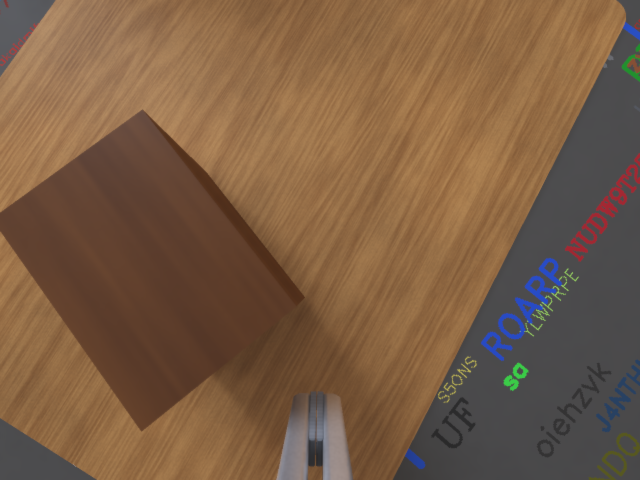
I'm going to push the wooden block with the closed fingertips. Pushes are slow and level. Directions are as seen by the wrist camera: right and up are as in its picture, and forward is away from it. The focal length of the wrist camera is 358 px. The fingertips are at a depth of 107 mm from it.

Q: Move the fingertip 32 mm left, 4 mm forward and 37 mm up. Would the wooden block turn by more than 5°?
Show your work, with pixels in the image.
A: The push goes from (316, 403) to (215, 278).
In the image, it goes mostly up.
The center of mass is at (182, 266).
The push's line passes right of the center of mass.
Pushing up, right of the center of mass, turns it counterclockwise.
Answer: Yes.
